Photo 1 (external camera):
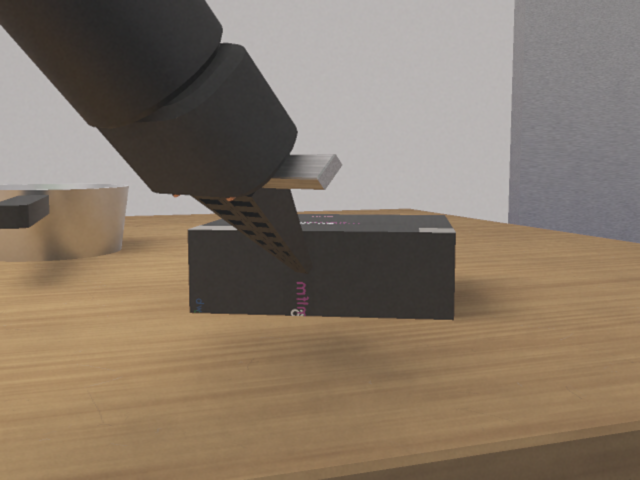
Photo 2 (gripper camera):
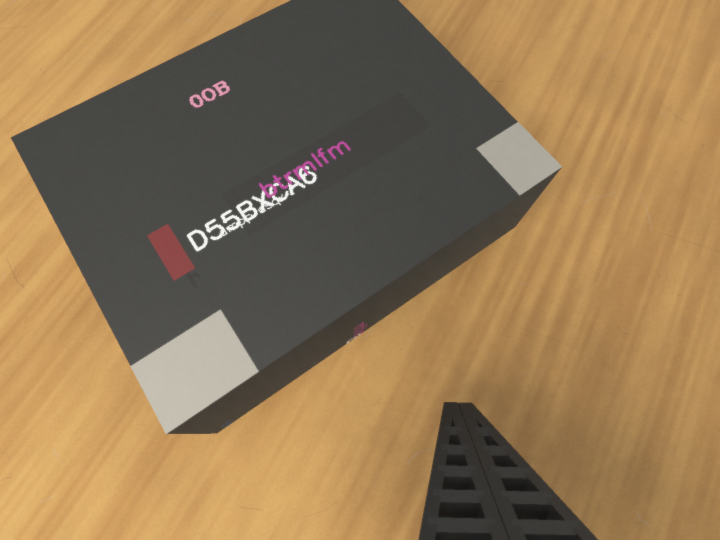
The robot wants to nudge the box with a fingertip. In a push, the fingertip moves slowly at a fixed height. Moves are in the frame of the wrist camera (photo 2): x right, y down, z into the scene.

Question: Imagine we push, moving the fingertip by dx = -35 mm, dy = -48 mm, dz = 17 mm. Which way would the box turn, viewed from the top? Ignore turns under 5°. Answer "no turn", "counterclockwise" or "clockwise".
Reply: no turn

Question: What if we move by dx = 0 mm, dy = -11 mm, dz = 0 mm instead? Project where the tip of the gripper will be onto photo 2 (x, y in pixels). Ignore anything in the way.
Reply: (457, 370)

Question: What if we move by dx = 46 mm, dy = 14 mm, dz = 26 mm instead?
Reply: (575, 426)

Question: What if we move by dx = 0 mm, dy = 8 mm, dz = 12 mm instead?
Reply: (448, 423)

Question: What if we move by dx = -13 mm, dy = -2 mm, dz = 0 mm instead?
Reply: (410, 401)

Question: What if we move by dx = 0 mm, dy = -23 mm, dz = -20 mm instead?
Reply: (475, 336)
